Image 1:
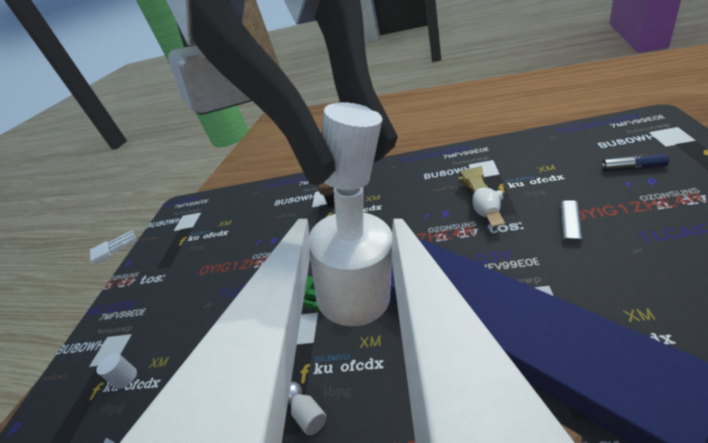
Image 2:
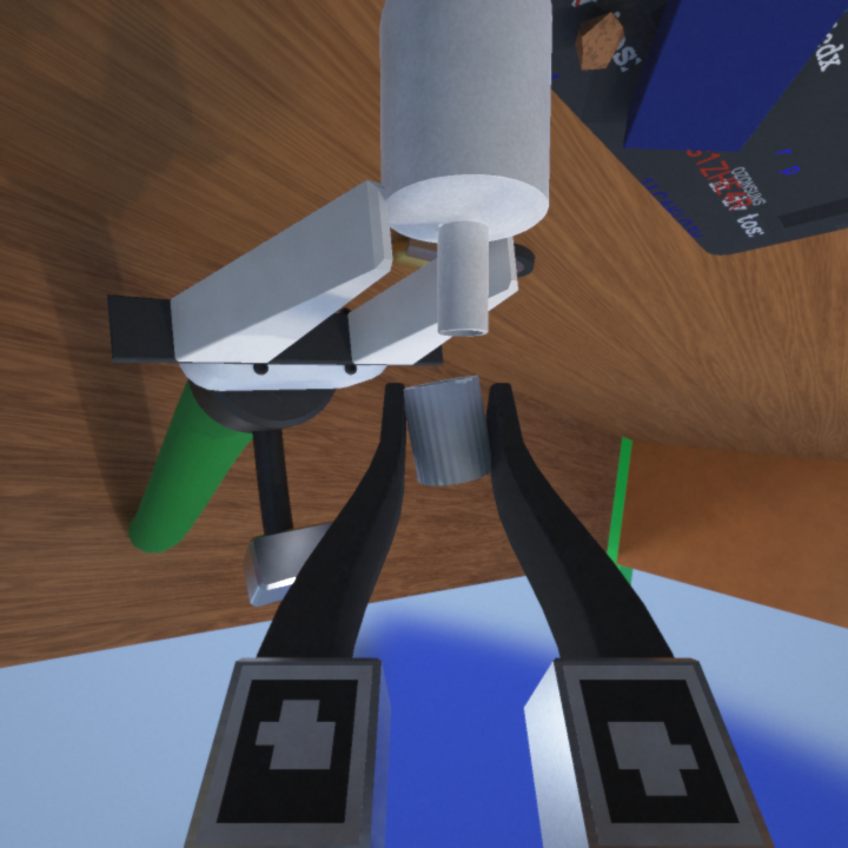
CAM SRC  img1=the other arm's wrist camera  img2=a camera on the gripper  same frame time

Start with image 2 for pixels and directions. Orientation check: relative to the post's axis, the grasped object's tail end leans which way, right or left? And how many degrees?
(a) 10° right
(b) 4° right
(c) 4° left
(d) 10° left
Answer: a

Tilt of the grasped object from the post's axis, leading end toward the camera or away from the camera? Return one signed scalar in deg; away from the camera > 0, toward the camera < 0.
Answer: -4

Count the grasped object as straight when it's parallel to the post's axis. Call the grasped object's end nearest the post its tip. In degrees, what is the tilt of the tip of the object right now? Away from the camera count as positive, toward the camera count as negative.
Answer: -4°

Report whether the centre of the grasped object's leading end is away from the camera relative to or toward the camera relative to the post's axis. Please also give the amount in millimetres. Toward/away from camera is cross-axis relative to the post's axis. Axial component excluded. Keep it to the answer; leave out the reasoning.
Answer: 4.2 mm away

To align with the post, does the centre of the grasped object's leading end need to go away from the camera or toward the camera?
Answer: toward

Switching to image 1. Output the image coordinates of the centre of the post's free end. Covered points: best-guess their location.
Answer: [348, 188]

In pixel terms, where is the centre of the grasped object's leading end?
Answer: [343, 175]

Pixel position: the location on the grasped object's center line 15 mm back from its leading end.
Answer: [350, 130]

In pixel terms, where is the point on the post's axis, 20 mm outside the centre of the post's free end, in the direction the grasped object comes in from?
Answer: [345, 135]

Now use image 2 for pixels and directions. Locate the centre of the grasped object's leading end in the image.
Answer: [439, 382]

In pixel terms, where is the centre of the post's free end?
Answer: [462, 333]

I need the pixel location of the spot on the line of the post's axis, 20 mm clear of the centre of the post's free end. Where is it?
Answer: [462, 432]

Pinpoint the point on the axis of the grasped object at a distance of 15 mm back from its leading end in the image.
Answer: [451, 450]

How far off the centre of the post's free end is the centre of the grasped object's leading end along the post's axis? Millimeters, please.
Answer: 9.7 mm

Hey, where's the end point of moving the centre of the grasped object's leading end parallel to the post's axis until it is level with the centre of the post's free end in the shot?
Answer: [439, 336]

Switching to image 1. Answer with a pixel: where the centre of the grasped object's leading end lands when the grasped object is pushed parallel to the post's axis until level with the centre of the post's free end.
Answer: [344, 199]

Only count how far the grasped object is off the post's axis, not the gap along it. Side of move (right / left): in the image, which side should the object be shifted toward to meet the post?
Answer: Right

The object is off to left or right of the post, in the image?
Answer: Left
